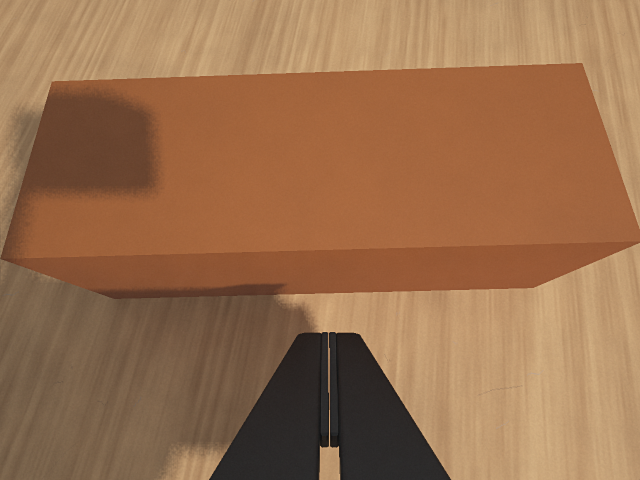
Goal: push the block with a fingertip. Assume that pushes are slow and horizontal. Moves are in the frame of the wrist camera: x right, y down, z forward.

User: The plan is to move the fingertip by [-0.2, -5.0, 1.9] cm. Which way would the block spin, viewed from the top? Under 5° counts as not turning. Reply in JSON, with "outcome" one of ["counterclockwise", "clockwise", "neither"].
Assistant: {"outcome": "neither"}

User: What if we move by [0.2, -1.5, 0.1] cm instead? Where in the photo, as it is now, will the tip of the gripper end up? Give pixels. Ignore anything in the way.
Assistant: [335, 282]

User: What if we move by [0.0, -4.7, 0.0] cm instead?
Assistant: [328, 164]

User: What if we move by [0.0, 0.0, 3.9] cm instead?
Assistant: [326, 310]

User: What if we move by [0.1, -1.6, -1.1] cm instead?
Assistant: [335, 284]

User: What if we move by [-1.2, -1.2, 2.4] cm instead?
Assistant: [292, 282]

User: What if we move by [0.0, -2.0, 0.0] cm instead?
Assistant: [328, 264]

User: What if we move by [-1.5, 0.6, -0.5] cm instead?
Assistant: [269, 366]
